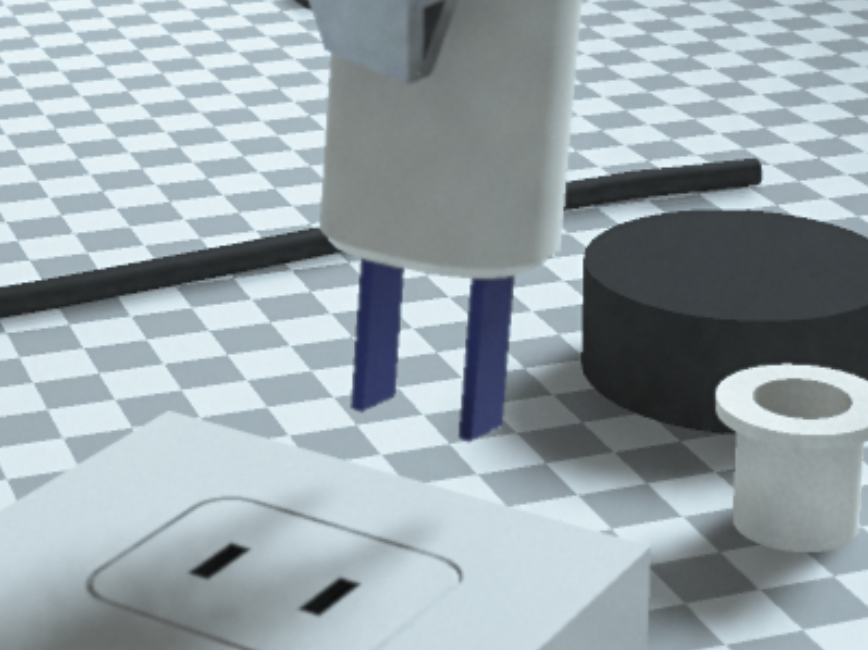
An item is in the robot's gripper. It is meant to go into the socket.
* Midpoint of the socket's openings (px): (273, 578)
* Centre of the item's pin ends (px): (425, 419)
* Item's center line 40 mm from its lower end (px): (454, 33)
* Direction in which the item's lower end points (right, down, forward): [-0.05, 0.98, 0.21]
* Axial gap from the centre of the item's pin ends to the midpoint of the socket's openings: 7.3 mm
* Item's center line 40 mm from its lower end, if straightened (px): (425, 41)
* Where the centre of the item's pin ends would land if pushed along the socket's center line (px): (425, 484)
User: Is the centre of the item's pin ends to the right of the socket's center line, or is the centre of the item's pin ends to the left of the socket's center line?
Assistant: Right
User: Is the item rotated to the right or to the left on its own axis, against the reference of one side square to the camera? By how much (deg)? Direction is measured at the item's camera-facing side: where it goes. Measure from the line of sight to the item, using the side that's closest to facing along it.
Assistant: Left, 29.2°
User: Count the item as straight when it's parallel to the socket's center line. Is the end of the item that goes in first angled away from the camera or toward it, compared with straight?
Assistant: toward
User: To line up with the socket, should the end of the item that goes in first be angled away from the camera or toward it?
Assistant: away
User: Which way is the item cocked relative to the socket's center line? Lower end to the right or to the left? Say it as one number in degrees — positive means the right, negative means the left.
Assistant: -4.3
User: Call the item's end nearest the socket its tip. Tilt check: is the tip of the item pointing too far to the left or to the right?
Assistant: left
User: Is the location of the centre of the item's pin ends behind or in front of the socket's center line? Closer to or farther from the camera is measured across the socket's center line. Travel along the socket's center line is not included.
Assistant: Behind
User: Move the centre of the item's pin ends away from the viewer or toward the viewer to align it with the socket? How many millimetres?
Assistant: Toward, 19.5 mm
